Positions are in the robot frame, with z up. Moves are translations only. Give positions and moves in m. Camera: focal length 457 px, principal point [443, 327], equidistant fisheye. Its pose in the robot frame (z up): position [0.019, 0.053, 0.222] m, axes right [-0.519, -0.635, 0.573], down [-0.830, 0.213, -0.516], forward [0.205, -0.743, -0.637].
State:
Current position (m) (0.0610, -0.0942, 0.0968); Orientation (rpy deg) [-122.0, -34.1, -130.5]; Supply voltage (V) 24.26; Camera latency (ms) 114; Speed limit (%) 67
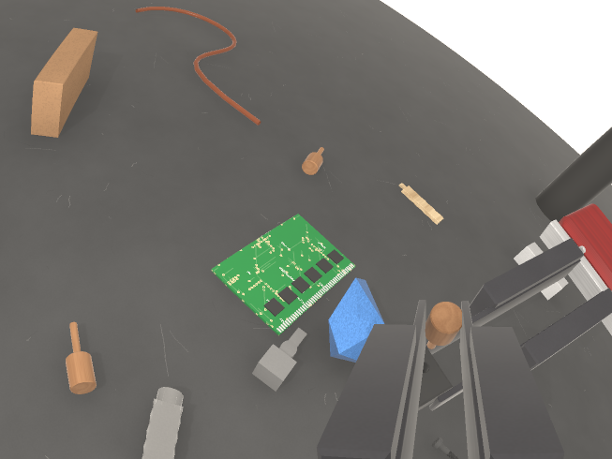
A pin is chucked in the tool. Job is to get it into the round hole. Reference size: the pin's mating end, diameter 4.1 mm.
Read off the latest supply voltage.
24.26 V
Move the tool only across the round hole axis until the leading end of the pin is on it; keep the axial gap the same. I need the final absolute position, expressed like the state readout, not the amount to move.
(0.0546, -0.0880, 0.0936)
